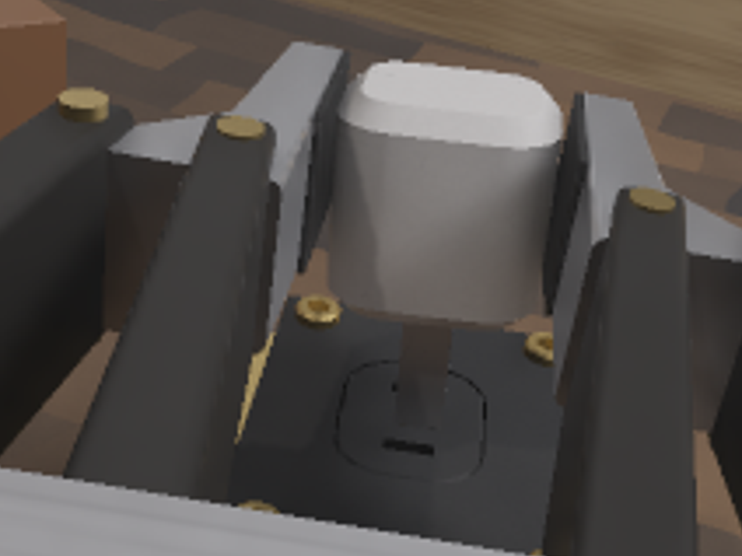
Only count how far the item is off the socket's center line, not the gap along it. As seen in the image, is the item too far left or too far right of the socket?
Too far right
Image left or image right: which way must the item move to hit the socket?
Image left
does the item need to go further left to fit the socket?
yes
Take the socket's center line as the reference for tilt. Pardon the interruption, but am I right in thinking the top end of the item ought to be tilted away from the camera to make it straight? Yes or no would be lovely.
No
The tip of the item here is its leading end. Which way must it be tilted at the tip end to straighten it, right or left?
left
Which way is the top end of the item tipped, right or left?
It's tipped left.
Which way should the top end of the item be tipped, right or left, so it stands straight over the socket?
It should be tipped right.
